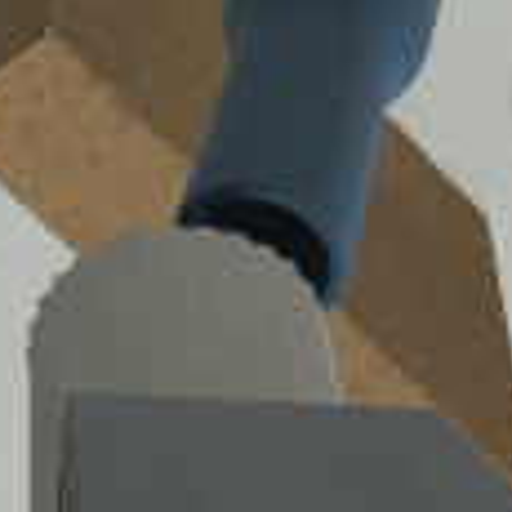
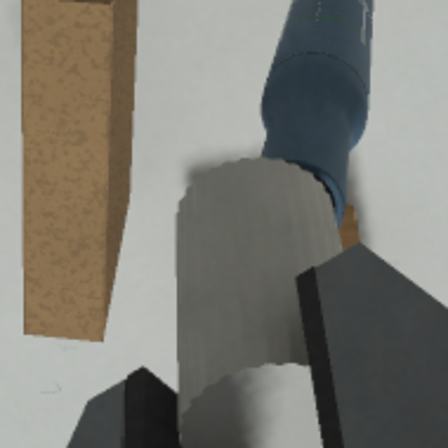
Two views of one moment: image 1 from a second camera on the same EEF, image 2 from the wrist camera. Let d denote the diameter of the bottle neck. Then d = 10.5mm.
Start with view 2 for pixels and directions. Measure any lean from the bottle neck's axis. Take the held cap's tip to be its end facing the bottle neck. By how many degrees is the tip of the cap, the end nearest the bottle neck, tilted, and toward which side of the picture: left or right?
15° to the left
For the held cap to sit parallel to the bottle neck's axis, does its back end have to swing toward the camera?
yes
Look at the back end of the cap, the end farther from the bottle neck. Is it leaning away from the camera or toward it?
Away
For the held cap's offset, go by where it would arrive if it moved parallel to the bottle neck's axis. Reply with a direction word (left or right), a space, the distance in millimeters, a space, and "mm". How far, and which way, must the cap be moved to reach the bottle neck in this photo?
right 4 mm
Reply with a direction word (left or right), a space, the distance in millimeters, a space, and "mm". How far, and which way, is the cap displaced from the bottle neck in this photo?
left 4 mm
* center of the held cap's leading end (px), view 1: [176, 342]
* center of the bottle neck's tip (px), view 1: [258, 258]
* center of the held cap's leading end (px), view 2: [254, 218]
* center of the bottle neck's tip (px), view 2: [296, 204]
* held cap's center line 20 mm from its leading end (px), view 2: [274, 386]
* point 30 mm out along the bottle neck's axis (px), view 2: [262, 396]
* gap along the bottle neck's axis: 6 mm
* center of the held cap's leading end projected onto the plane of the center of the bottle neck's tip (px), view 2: [261, 192]
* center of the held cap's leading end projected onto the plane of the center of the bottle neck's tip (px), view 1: [198, 275]
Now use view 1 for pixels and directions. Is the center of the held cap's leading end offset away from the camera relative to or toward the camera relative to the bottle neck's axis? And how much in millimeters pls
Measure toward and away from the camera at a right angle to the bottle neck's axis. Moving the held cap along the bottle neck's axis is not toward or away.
away, 3 mm
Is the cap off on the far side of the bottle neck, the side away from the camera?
Yes
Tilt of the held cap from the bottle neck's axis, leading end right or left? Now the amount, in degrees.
left, 18°
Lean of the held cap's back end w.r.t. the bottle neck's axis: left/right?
right
